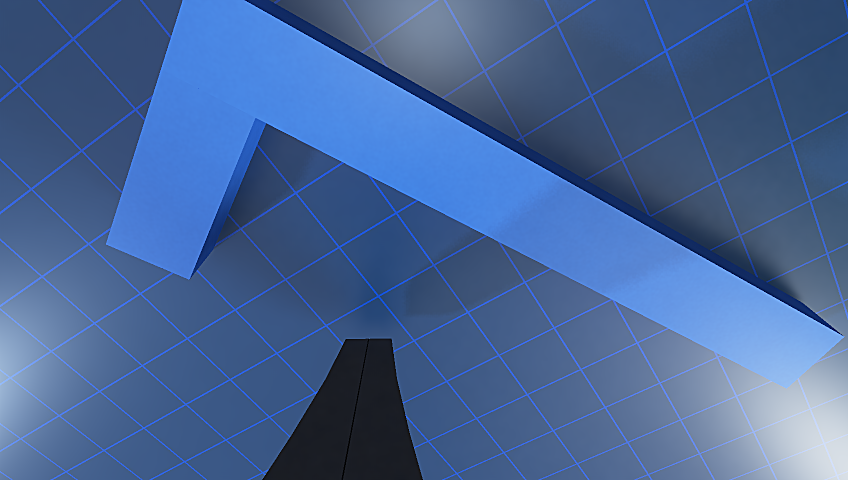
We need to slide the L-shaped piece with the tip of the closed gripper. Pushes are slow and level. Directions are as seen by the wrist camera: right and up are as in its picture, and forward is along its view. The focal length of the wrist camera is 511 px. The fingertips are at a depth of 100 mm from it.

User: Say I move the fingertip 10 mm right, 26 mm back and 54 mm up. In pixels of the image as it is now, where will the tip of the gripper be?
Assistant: (422, 19)

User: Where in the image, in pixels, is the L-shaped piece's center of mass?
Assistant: (471, 200)

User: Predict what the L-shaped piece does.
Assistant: It slides, and turns clockwise by about 20° (seen from above).

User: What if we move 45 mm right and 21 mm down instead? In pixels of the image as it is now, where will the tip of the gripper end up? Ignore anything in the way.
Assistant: (600, 458)

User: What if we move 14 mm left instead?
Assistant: (298, 352)

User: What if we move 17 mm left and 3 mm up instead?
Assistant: (281, 337)

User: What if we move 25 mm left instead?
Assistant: (244, 352)
